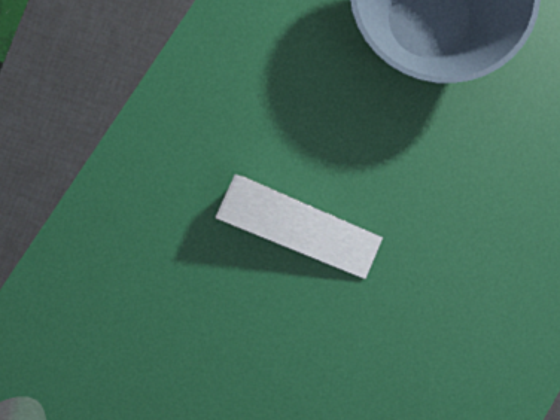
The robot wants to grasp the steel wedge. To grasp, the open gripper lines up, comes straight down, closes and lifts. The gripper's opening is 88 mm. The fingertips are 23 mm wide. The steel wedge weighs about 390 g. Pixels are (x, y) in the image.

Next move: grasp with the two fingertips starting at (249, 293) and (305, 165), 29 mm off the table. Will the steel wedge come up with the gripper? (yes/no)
no
